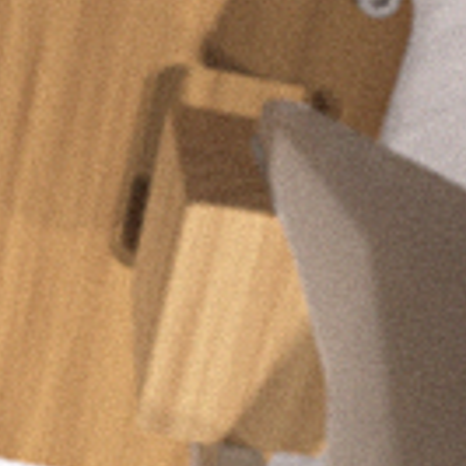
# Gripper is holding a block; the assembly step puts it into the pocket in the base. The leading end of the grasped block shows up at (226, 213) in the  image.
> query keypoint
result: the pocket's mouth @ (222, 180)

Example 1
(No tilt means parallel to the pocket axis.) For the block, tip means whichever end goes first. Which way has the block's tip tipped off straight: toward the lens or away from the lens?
Away from the lens, by 9°.
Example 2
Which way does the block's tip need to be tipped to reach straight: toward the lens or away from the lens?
Toward the lens, by 9°.
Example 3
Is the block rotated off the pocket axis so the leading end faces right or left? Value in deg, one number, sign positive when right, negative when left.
-4
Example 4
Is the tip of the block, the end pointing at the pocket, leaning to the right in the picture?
No
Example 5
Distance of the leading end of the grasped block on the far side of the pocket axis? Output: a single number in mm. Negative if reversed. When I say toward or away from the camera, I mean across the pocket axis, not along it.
0
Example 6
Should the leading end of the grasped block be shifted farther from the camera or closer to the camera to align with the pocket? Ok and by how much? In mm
0 mm
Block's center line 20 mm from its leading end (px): (245, 283)
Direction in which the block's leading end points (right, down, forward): [0.00, -0.27, 0.96]
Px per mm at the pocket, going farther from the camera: 7.2
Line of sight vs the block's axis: 22 deg
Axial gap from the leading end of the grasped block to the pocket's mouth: 9 mm
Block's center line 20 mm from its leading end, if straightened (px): (235, 311)
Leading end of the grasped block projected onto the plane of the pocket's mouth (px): (223, 178)
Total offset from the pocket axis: 0 mm
